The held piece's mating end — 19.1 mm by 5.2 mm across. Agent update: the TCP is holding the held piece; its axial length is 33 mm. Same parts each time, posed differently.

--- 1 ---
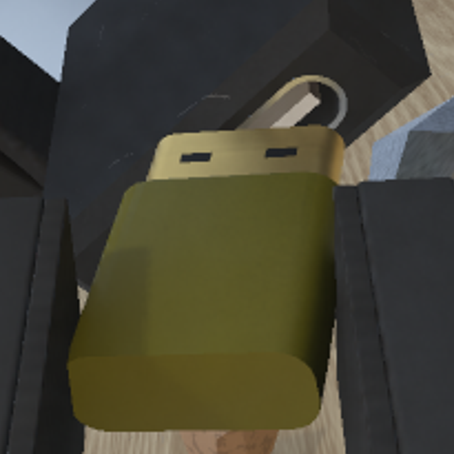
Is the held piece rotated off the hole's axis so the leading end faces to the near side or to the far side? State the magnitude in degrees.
near side, 1 degree

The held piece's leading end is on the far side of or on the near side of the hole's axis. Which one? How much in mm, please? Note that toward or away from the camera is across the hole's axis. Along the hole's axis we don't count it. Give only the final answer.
near side, 1.3 mm

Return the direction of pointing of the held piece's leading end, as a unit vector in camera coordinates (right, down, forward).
[0.17, -0.48, 0.86]

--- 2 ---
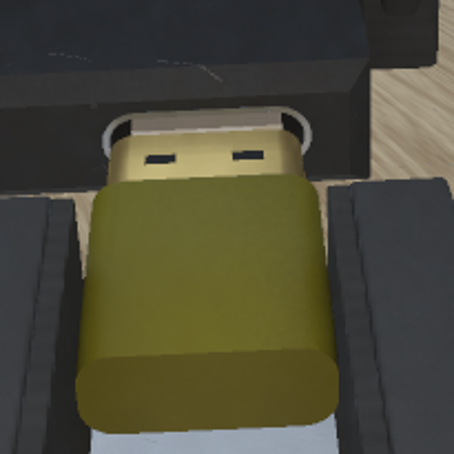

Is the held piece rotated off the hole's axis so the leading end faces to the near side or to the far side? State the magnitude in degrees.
0 degrees

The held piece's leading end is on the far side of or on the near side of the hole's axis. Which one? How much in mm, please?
near side, 0.1 mm

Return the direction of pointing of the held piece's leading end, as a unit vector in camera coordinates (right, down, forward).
[-0.01, -0.46, 0.89]

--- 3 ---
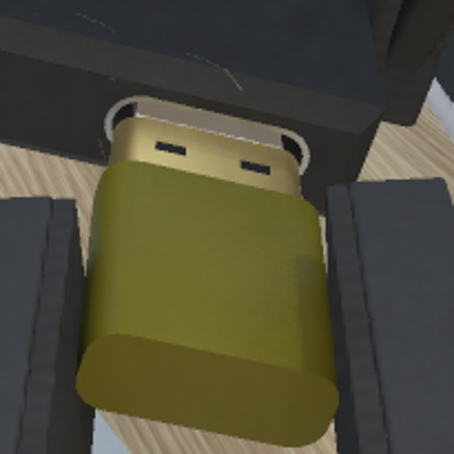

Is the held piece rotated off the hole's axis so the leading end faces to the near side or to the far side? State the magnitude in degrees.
0 degrees

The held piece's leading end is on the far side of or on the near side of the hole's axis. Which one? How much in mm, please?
0.0 mm

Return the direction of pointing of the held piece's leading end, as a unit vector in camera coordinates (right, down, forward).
[-0.01, -0.46, 0.89]

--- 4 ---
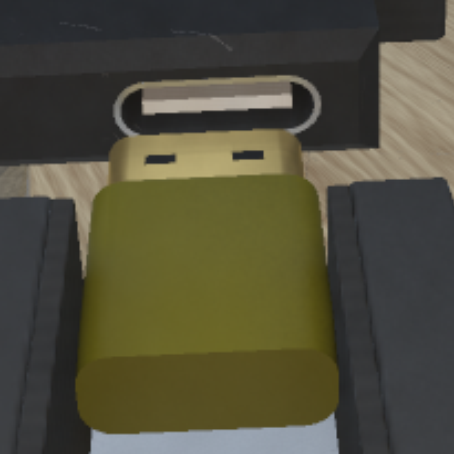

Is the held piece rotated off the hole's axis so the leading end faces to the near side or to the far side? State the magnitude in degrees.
0 degrees

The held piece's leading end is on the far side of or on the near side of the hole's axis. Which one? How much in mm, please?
far side, 2.0 mm

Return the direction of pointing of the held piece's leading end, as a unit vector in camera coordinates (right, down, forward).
[-0.01, -0.46, 0.89]

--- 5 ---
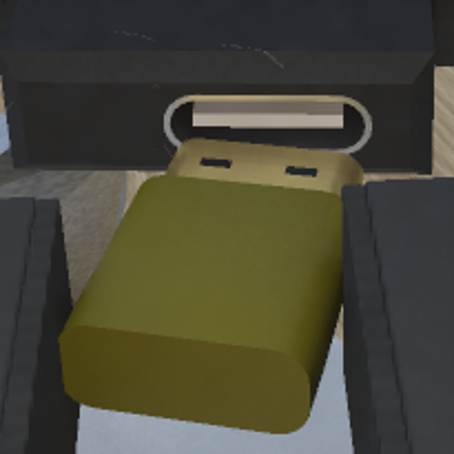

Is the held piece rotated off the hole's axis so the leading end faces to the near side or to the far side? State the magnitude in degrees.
far side, 3 degrees

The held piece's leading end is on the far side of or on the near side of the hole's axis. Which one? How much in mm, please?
far side, 2.3 mm

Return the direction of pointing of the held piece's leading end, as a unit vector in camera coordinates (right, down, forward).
[0.25, -0.39, 0.89]

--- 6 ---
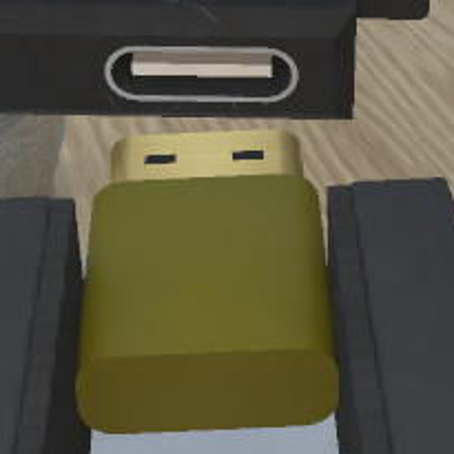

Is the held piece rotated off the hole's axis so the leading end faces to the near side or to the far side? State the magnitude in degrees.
far side, 3 degrees

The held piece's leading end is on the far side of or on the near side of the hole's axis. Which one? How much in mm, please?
near side, 1.3 mm

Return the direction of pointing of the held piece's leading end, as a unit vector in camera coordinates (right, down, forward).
[-0.01, -0.46, 0.89]

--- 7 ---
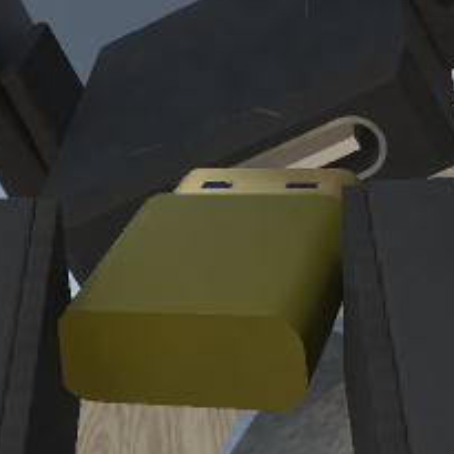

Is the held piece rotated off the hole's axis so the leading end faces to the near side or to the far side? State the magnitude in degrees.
far side, 2 degrees

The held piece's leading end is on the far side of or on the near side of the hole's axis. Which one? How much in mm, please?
near side, 0.5 mm

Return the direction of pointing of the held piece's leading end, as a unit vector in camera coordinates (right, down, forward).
[0.26, -0.26, 0.93]

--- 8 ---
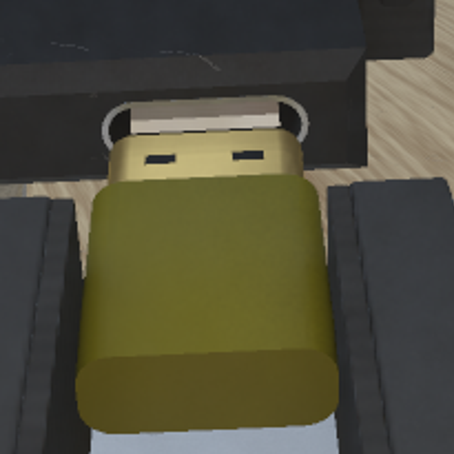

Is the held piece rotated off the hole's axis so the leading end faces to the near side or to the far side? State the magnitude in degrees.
0 degrees

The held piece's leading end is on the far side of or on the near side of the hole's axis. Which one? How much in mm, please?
0.0 mm

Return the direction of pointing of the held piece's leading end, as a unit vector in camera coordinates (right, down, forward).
[-0.01, -0.46, 0.89]
